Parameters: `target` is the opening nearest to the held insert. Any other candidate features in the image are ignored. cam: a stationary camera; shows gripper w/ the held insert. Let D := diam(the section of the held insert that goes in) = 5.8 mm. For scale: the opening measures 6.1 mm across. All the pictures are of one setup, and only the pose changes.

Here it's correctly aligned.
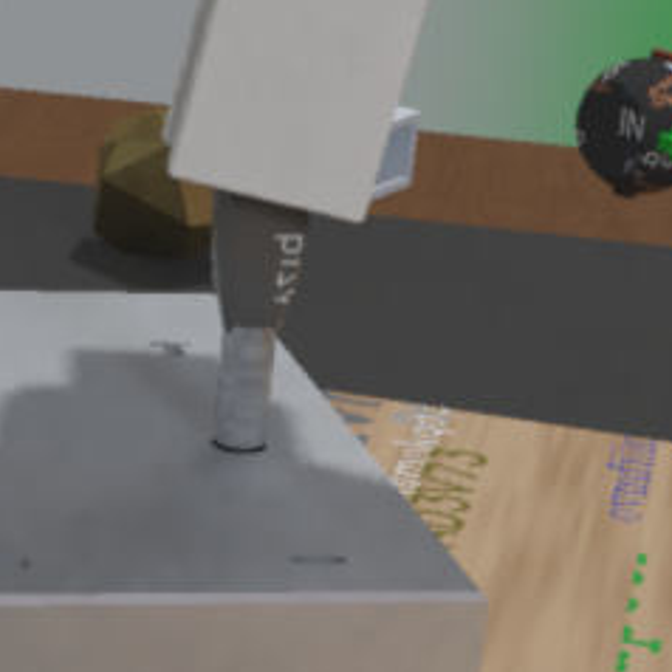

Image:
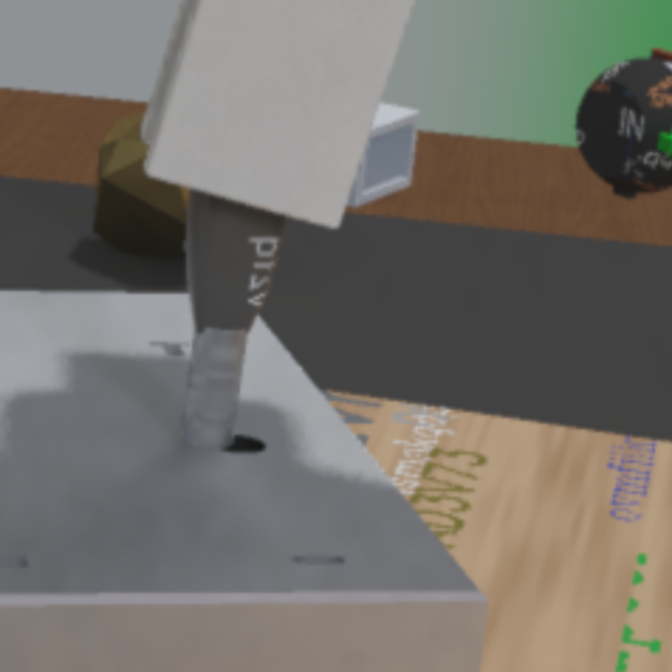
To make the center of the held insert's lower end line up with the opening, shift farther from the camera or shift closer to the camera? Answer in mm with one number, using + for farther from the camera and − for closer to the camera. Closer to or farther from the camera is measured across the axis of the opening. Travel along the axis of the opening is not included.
0
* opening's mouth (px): (238, 444)
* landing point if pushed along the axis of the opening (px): (206, 442)
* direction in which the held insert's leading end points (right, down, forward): [-0.12, 0.93, 0.34]

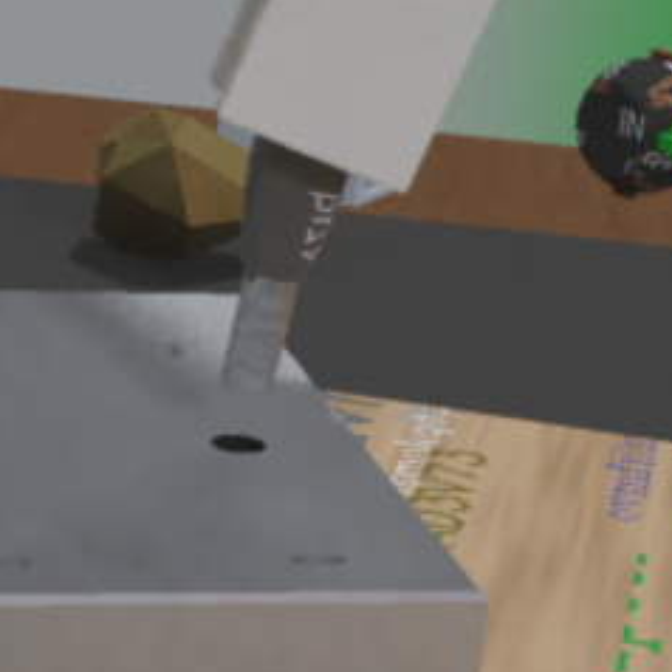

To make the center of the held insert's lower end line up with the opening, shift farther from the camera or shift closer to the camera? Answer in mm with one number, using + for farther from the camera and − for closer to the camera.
1
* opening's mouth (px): (238, 444)
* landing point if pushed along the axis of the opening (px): (239, 448)
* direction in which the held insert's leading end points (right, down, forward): [-0.20, 0.89, 0.41]

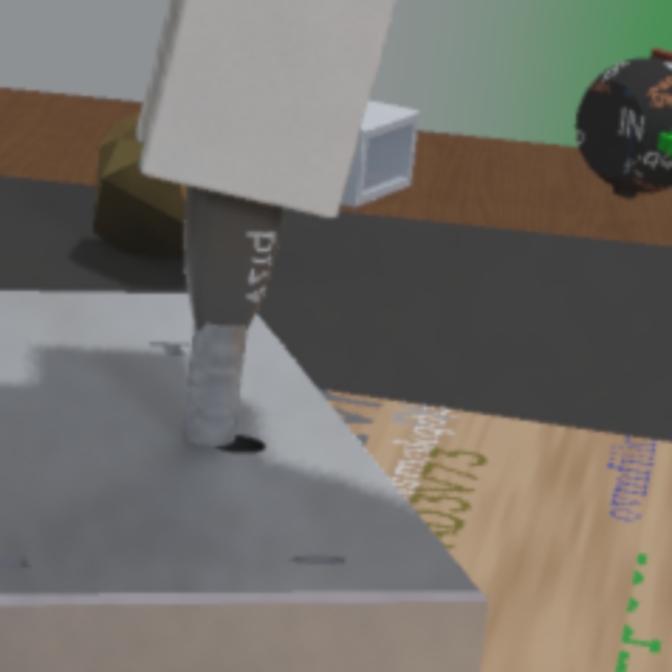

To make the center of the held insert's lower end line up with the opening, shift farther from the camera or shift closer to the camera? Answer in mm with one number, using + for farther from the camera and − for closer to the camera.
0
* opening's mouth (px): (238, 444)
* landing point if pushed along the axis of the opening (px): (207, 442)
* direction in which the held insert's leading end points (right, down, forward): [-0.10, 0.94, 0.32]

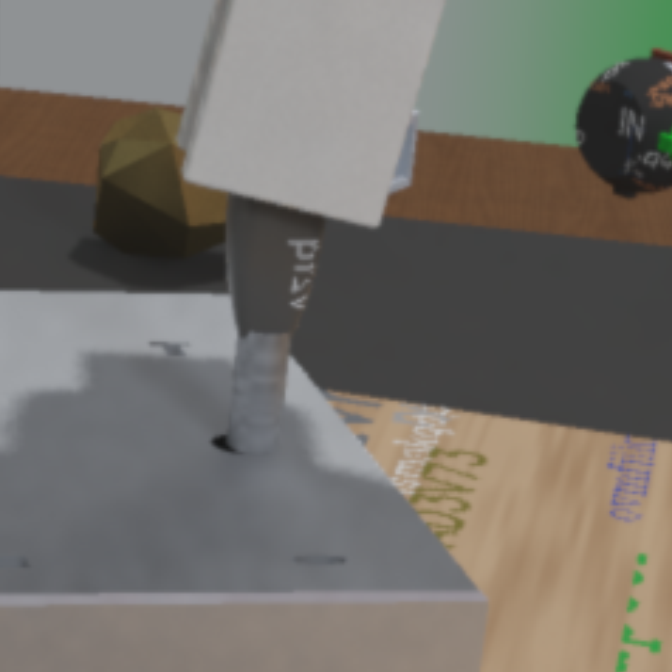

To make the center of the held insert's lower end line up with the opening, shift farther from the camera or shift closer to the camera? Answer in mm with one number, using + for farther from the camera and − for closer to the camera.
1
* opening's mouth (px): (238, 444)
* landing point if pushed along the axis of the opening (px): (252, 448)
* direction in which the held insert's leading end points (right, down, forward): [-0.08, 0.94, 0.32]

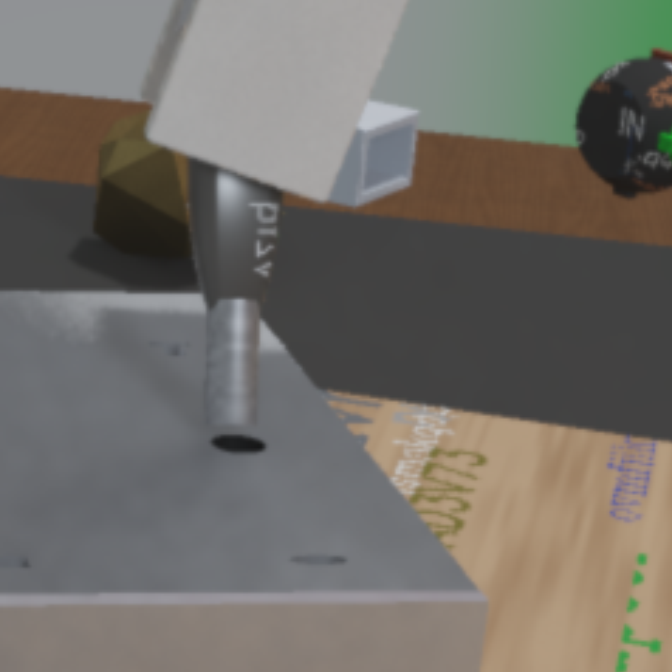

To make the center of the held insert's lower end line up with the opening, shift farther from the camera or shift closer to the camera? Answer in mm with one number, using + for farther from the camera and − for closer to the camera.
-1
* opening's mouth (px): (238, 444)
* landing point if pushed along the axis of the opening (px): (229, 439)
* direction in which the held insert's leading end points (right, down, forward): [-0.02, 1.00, -0.01]

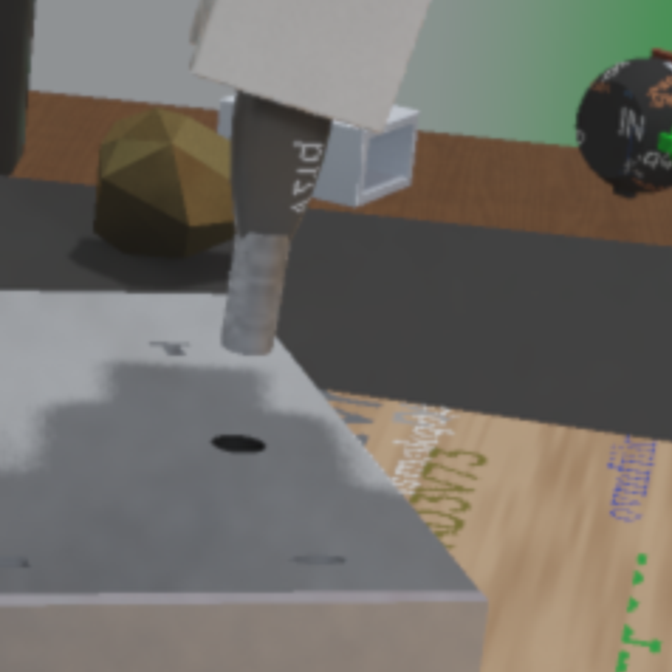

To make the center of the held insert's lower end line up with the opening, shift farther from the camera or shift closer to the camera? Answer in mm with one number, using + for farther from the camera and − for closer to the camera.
-2
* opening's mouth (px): (238, 444)
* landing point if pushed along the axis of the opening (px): (237, 438)
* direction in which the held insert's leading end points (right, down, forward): [-0.13, 0.93, 0.34]

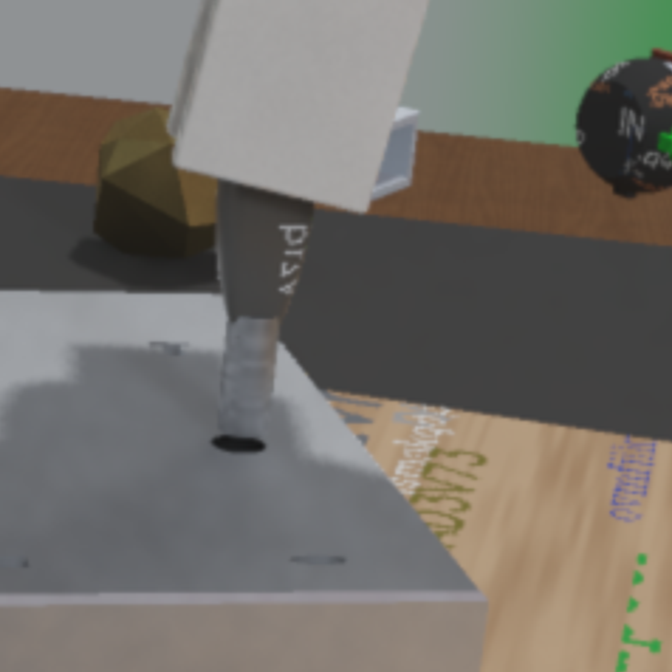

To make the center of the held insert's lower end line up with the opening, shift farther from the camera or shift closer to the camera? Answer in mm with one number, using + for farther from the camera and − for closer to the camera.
-2
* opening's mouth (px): (238, 444)
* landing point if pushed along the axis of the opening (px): (241, 438)
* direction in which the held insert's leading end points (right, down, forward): [-0.08, 0.94, 0.33]
